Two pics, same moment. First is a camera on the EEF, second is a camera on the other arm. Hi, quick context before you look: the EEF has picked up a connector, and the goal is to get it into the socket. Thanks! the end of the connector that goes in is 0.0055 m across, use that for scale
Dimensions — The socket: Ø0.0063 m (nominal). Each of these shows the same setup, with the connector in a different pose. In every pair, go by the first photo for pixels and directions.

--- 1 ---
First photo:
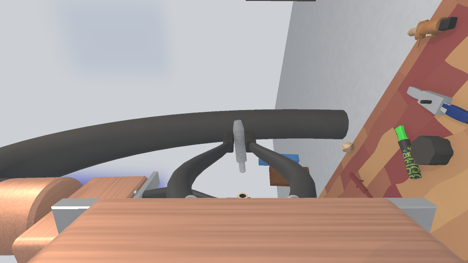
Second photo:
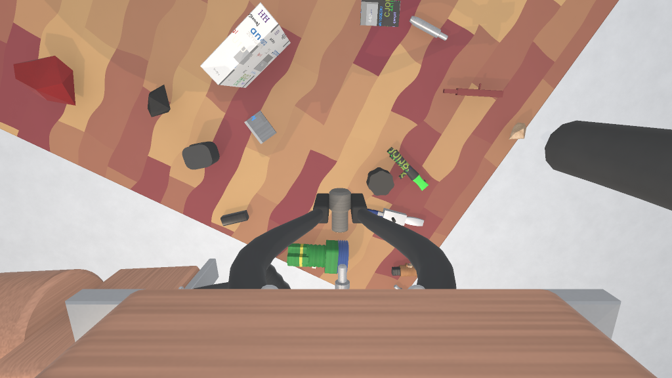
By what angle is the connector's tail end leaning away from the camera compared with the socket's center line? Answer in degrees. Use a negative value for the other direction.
0
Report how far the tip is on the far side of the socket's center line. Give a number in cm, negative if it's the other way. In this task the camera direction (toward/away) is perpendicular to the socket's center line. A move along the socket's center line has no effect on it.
0.16
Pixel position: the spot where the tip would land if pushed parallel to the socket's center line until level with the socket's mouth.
(242, 194)

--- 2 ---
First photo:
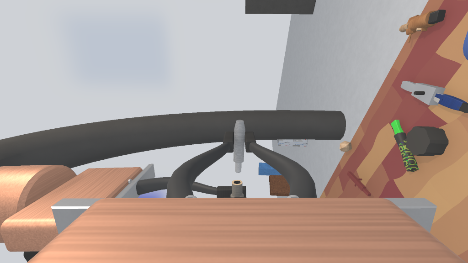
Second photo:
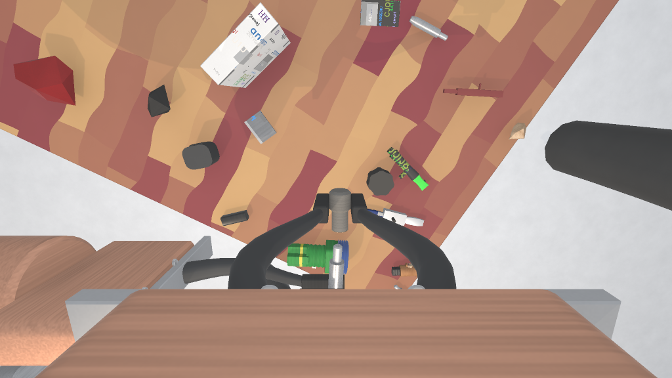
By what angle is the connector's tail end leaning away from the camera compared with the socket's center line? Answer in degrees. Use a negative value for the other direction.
-3
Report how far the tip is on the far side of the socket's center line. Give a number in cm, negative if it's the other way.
-0.11
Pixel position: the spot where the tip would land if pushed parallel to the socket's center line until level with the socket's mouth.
(238, 182)

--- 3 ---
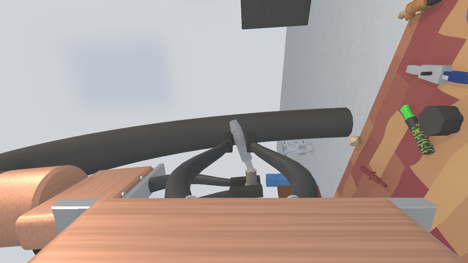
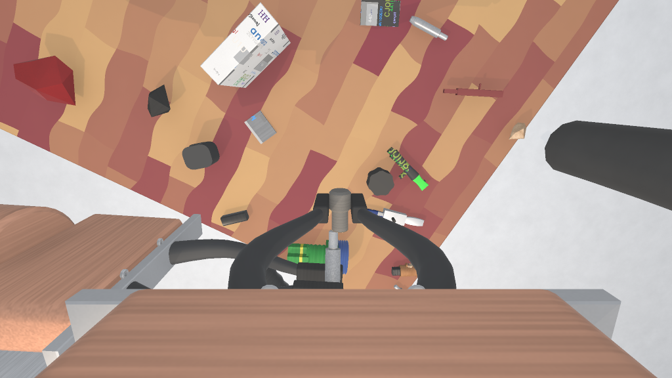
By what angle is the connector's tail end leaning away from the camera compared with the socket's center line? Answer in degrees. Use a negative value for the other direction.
-2
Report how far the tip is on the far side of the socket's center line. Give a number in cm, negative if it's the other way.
-0.38
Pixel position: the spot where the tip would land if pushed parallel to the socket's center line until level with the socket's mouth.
(251, 171)

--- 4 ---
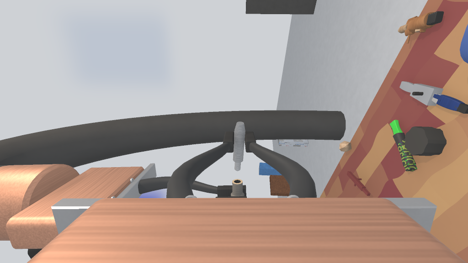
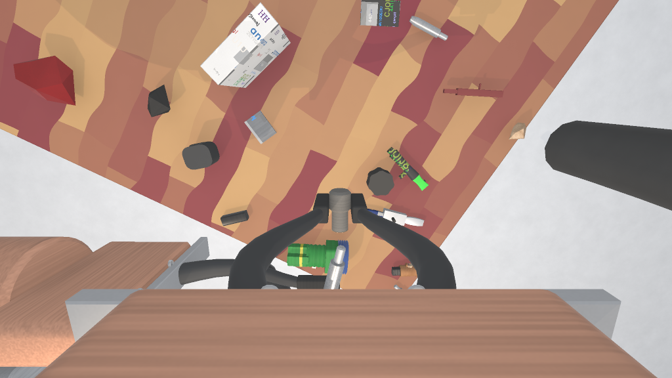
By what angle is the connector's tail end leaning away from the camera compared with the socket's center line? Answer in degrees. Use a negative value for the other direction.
-13
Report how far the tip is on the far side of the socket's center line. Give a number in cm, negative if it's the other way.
0.12
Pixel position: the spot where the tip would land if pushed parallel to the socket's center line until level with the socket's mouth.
(237, 180)
